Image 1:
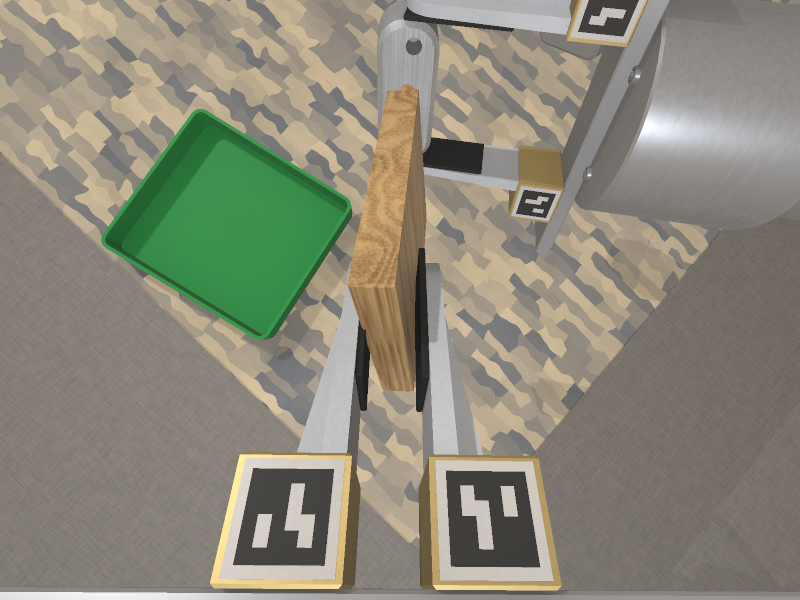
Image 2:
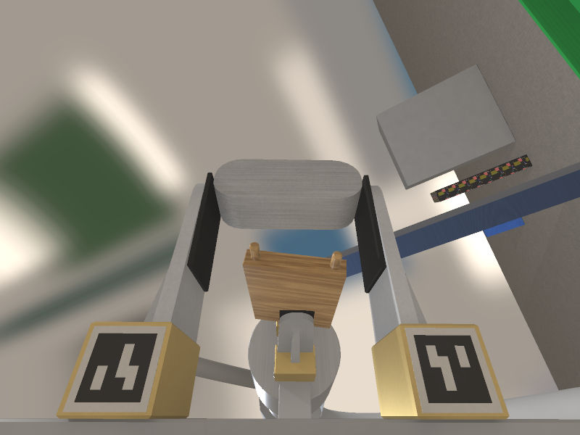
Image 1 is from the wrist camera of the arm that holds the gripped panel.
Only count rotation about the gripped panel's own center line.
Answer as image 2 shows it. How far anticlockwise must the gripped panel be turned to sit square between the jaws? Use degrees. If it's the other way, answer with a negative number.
7

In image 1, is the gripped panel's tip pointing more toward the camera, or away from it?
Away

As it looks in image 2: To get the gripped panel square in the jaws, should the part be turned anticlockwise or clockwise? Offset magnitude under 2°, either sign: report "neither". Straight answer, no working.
Anticlockwise

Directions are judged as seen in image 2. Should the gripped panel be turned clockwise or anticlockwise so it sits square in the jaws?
Anticlockwise

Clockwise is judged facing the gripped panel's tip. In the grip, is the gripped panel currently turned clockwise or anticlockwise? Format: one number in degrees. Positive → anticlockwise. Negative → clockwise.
-7
